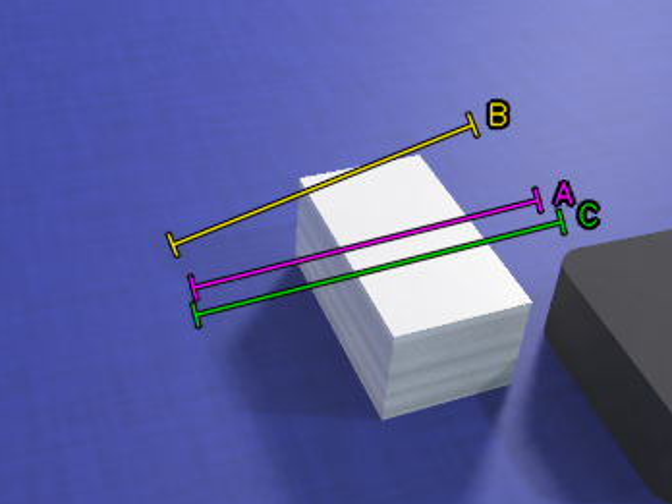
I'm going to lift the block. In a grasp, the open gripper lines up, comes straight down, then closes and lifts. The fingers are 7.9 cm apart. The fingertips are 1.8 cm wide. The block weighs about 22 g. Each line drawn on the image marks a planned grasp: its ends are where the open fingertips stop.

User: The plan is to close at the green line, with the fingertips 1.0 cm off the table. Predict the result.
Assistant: It's held firmly, and lifts cleanly.
